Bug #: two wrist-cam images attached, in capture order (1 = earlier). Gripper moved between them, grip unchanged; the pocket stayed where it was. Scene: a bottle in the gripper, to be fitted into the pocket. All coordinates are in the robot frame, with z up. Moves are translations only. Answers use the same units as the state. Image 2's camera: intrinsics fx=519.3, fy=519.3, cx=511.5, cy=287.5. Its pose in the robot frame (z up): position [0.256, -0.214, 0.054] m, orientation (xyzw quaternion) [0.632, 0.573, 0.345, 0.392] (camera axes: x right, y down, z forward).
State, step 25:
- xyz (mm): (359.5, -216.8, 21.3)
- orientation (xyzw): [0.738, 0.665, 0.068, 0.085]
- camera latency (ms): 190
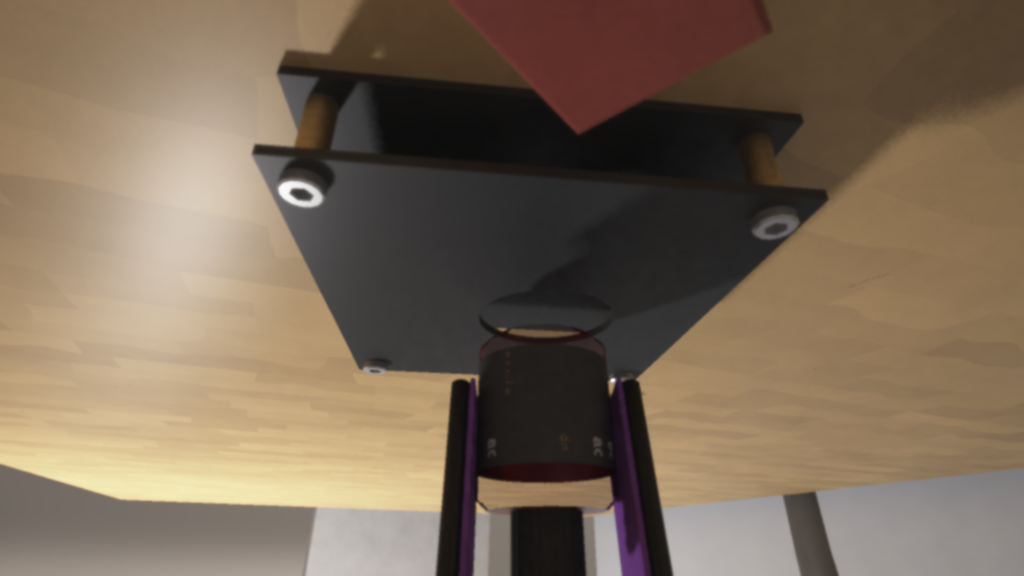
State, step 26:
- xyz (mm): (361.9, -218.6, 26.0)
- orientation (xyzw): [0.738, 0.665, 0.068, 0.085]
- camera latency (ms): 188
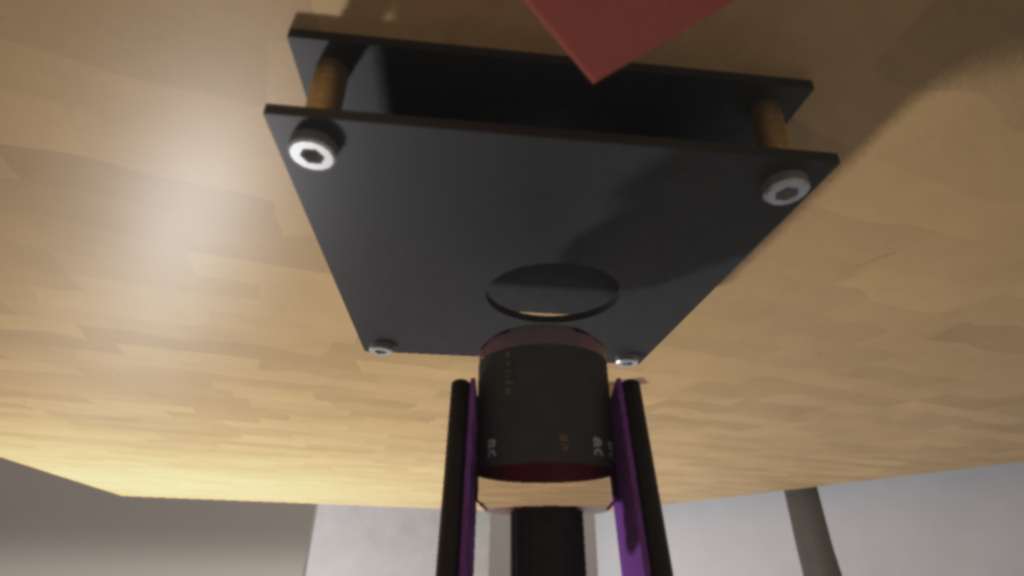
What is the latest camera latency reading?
188 ms
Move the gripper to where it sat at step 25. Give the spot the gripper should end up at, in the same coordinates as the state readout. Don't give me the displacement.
(359.5, -216.8, 21.3)
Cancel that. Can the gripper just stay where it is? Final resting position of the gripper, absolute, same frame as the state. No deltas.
(361.9, -218.6, 26.0)
